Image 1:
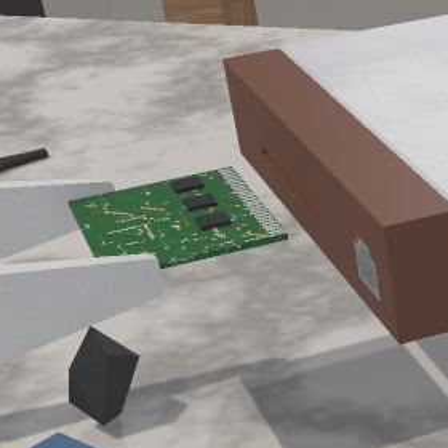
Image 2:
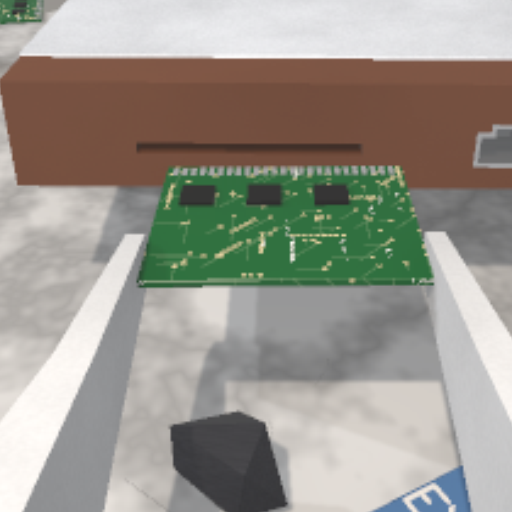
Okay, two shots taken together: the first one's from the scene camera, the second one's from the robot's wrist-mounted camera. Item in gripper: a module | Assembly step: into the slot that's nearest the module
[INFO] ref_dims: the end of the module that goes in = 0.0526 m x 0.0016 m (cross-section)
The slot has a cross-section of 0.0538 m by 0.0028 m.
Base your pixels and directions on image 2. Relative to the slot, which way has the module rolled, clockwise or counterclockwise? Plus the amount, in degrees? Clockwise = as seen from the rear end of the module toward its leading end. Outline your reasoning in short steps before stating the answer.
Across its leading end, its midline runs from [171, 170] to [397, 168]
Matched to the slot, that would run from [171, 168] to [397, 170]
So it's rolled about 1° counterclockwise
=> Counterclockwise, 1 degree
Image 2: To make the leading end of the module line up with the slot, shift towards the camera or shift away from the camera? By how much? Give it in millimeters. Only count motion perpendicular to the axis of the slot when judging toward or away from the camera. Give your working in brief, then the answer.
Image 2: leading end at [284, 169], slot at [249, 148]
Image 1: leading end at [258, 200], slot at [289, 181]
Let g be the gap along the axis, d the offset away from image 2's camera, and s the offset to the right in image 2
s ≈ 8.4 mm
In image 2 it looks 3.9 mm out along the axis: 0.46 g + 0.89 d - 0.05 s = 3.9
In image 1 it looks 8.5 mm out along the axis: 0.98 g + 0.08 d - 0.19 s = 8.5
Solving: g = 10.3 mm, d = -0.5 mm
=> Away, 0.5 mm
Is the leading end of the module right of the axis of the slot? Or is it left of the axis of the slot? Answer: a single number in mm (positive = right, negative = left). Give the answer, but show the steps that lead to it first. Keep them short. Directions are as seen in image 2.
Leading end at [284, 169], slot at [249, 148]
Gap along the axis ≈ 10.3 mm
Pushed straight in, it lands at [284, 148]
Its miss has a component of 35.1 px right
Scale that way ≈ 4.18 px/mm
Offset = 35.1 / 4.18 = 8.4 mm
=> 8.4
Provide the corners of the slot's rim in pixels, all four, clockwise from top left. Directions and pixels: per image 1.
[260, 144], [320, 212], [321, 223], [262, 154]
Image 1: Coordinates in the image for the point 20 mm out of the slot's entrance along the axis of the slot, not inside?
[212, 198]
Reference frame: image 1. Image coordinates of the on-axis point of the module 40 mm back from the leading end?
[95, 237]
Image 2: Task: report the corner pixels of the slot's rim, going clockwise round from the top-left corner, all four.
[136, 142], [362, 144], [361, 154], [137, 153]
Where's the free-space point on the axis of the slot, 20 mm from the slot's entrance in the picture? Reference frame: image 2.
[245, 191]
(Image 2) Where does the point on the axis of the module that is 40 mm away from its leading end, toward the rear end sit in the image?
[285, 275]
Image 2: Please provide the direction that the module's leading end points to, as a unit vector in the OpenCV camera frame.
[0.00, -0.48, 0.88]
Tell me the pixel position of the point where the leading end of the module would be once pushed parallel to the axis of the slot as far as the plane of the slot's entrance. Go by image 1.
[299, 191]
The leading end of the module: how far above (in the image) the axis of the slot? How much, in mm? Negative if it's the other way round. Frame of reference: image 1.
-2.9
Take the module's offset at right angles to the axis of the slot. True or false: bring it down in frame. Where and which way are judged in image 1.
False
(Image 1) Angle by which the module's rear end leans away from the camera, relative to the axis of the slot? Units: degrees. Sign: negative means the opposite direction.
0
